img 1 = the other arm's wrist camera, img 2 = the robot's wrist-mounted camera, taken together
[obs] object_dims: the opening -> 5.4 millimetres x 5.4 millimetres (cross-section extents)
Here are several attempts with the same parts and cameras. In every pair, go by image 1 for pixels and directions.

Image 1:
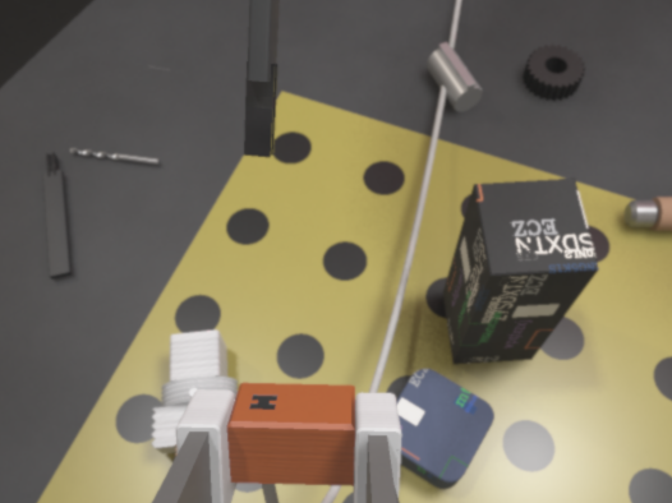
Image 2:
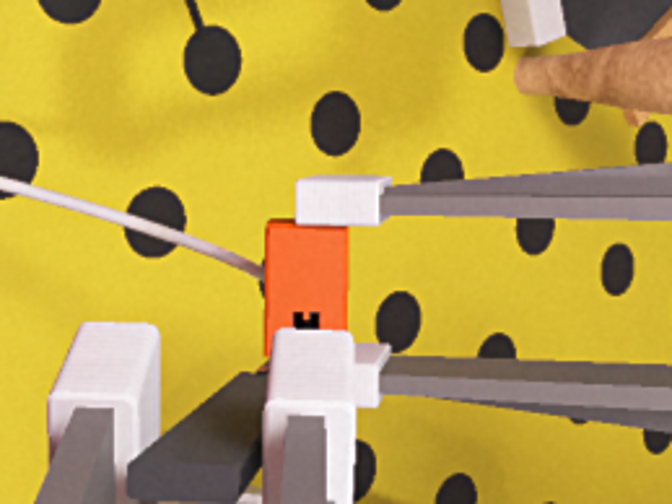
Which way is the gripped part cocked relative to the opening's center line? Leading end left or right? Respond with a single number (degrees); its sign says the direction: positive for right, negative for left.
-5

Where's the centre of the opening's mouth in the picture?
(263, 402)

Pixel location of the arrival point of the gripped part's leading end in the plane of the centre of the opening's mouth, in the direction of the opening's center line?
(269, 399)

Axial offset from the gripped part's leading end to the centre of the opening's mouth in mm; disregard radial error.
55.2 mm

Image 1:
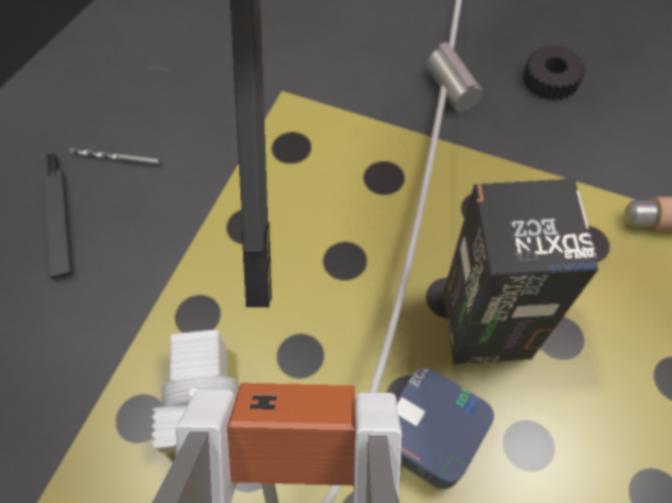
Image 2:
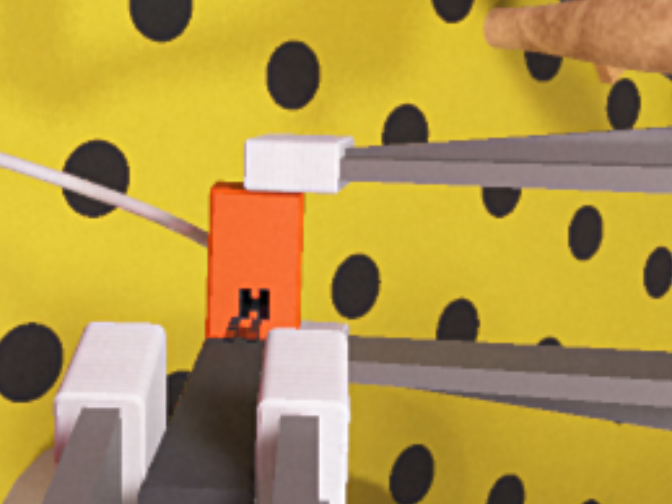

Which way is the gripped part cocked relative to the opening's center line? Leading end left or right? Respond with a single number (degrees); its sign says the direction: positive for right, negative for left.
0

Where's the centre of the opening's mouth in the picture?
(263, 402)

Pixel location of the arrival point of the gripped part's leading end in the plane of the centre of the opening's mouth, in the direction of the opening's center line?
(263, 402)

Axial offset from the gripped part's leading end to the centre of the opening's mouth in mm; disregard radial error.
24.6 mm

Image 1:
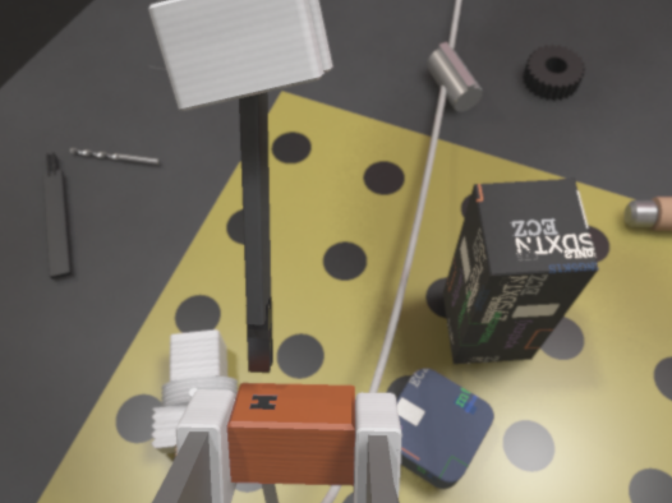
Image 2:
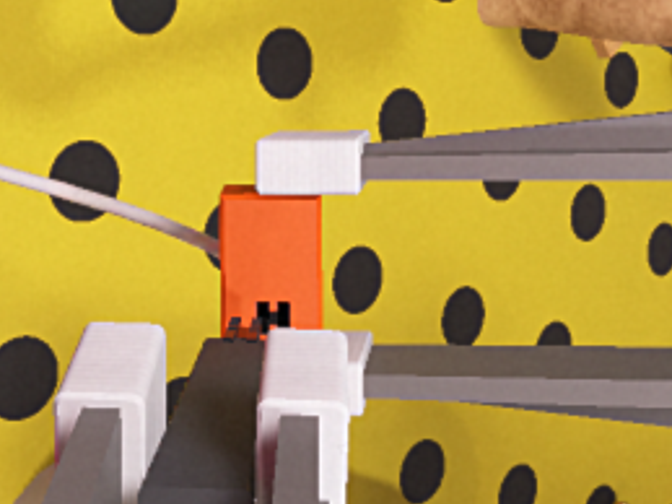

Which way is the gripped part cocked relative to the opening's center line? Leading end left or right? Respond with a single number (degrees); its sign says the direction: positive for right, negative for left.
-1

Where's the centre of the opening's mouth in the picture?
(263, 402)

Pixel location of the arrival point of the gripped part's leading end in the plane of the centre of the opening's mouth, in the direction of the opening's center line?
(261, 391)

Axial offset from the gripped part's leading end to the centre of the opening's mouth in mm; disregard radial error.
6.4 mm
